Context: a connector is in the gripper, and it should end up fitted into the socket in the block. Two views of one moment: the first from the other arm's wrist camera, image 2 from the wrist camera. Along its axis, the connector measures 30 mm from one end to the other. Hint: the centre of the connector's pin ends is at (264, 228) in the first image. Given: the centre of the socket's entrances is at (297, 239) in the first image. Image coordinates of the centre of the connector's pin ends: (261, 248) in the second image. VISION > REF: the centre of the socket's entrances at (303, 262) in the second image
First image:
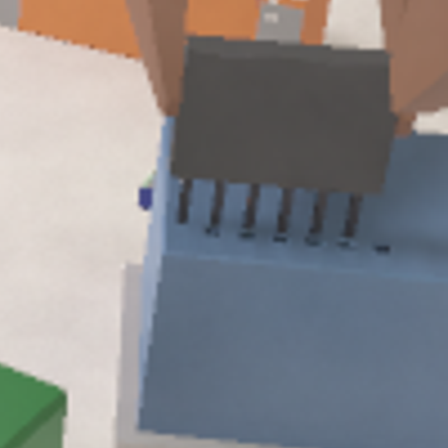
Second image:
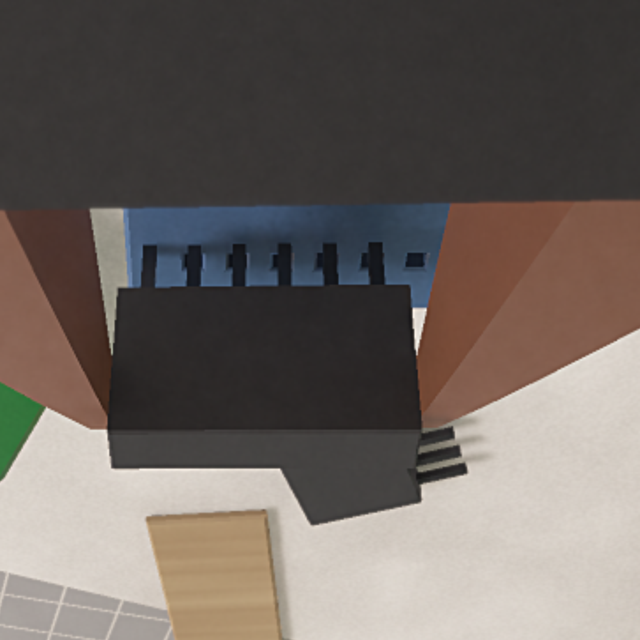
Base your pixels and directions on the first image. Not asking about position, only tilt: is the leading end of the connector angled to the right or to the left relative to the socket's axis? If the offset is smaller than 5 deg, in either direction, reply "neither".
neither

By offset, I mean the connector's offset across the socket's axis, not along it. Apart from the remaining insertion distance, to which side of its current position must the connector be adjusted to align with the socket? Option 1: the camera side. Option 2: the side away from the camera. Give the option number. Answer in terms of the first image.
1

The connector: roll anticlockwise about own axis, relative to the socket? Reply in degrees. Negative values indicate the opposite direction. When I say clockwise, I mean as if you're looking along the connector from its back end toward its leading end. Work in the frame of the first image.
1
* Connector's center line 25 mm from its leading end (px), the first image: (290, 79)
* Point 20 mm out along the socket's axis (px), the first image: (319, 121)
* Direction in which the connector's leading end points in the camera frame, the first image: [-0.04, 0.82, 0.57]
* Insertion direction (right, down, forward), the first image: [-0.04, 0.82, 0.57]
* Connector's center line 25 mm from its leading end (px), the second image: (262, 417)
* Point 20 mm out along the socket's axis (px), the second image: (307, 394)
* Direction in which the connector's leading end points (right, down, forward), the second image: [0.05, -0.85, 0.53]
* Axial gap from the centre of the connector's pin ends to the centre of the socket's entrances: 0.0001 m
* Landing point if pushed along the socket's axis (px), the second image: (261, 247)
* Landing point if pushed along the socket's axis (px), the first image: (264, 229)
